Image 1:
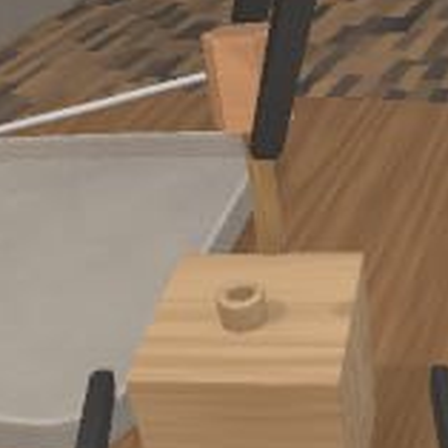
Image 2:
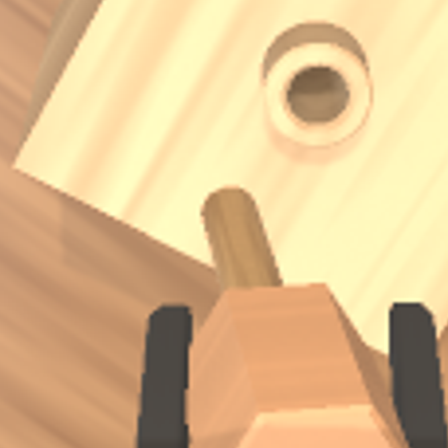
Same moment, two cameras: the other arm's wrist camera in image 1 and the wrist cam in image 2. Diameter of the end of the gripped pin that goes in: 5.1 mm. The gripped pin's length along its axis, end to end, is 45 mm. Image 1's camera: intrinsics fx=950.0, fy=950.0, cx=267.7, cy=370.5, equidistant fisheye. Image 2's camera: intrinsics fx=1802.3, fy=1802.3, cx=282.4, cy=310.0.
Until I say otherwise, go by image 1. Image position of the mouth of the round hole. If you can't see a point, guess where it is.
[239, 292]
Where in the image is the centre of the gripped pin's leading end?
[271, 251]
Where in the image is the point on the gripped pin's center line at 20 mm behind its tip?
[258, 156]
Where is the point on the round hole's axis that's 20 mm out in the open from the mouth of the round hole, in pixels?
[225, 210]
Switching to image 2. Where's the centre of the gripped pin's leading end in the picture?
[228, 210]
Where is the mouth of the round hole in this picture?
[318, 97]
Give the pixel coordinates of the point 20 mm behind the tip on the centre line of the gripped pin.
[261, 318]
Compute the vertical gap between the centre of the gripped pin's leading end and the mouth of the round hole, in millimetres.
13.1
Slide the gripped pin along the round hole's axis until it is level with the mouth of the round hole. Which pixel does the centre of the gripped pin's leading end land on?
[227, 156]
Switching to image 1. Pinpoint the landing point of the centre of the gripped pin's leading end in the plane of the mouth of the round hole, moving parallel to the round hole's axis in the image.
[279, 304]
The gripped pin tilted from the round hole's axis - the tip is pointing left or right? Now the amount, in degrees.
1° left
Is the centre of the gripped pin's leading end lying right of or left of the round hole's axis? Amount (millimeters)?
7.8 mm right
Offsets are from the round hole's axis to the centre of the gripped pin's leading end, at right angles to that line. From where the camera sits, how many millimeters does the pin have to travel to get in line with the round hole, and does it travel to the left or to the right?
7.8 mm, to the left
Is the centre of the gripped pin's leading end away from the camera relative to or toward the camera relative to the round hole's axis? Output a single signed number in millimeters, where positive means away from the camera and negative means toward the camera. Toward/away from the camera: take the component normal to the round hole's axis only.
-7.0
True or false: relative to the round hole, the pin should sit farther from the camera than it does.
True
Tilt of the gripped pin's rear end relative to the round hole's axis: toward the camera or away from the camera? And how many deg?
8° away
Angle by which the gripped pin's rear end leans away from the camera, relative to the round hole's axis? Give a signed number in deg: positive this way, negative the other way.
8
